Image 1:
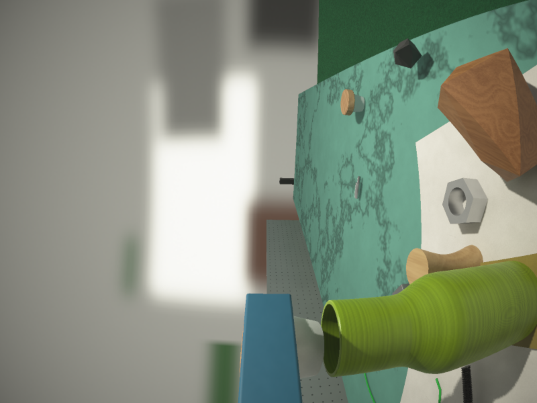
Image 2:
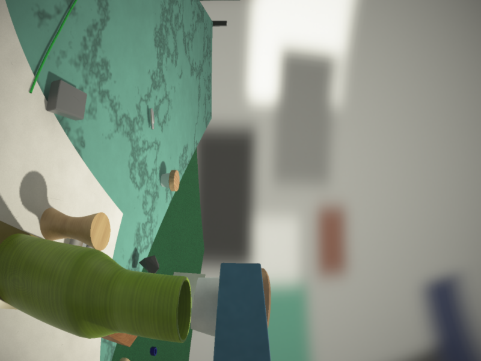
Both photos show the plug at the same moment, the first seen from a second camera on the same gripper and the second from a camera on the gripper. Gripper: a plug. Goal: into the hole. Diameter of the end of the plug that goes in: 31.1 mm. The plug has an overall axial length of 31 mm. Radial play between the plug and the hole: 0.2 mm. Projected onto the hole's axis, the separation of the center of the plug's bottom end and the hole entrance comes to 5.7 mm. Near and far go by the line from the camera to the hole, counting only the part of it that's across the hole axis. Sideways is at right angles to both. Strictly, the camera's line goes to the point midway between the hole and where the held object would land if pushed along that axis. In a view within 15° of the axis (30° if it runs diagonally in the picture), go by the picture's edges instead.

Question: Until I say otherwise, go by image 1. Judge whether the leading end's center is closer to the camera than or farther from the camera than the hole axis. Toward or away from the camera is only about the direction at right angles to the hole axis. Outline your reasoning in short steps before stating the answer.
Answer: Image 1: leading end at (314, 348), hole at (329, 338)
Image 2: leading end at (194, 303), hole at (185, 309)
Let g be the gap along the axis, d the offset away from image 1's camera, and s the offset downward in image 1
s ≈ 4.1 mm
In image 1 it looks 6.9 mm out along the axis: 0.97 g + 0.25 d = 6.9
In image 2 it looks -3.7 mm across the axis (down is positive): -0.92 d + 0.38 s = -3.7
Solving: g = 5.6 mm, d = 5.7 mm
=> Farther

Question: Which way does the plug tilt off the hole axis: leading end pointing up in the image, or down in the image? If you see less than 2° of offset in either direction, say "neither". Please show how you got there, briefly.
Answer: Leading end at (314, 348)
10 mm back along its center line: (292, 348)
If it were straight, that would be at (291, 349)
The difference has a component of 1.3 px up in the image
At about 2.16 px/mm, that's 1.3 / 2.16 = 0.6 mm
Its rear end leans asin(0.6 / 10) = 3° that way, so its leading end points down in the image
=> Down

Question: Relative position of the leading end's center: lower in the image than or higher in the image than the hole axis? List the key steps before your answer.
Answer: Leading end at (314, 348), hole at (329, 338)
Gap along the axis ≈ 5.7 mm
Pushed straight in, it lands at (326, 347)
Its miss has a component of 8.8 px down in the image
Scale that way ≈ 2.16 px/mm
Offset = 8.8 / 2.16 = 4.1 mm
=> Lower

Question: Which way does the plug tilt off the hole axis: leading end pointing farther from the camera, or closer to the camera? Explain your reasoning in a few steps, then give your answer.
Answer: If it were straight, the plug would be seen about 79° from end-on
It's seen about 71° from end-on
Its rear end leans 79 - 71 = 8° closer to the camera, so its leading end points farther from the camera
=> Farther

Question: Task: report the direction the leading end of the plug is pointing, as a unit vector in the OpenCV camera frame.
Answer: [0.98, 0.14, 0.11]

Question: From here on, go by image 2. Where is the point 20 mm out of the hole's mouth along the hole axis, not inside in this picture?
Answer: (225, 312)

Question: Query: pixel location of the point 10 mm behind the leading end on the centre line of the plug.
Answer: (215, 306)

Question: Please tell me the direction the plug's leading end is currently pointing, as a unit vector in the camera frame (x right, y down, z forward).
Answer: [-0.98, -0.16, -0.07]

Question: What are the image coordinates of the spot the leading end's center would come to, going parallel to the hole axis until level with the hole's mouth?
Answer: (183, 302)
